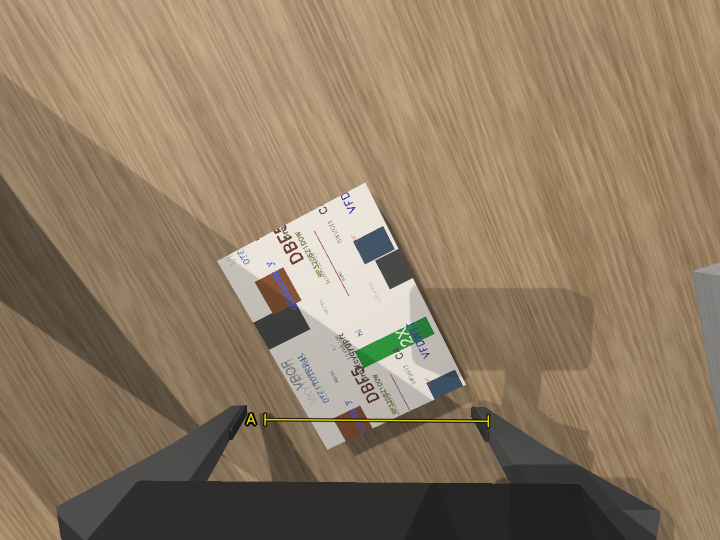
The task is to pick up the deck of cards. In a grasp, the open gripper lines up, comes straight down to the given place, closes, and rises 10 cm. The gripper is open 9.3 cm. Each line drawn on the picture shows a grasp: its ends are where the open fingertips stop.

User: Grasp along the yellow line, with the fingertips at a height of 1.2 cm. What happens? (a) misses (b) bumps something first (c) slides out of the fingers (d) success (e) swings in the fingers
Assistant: c
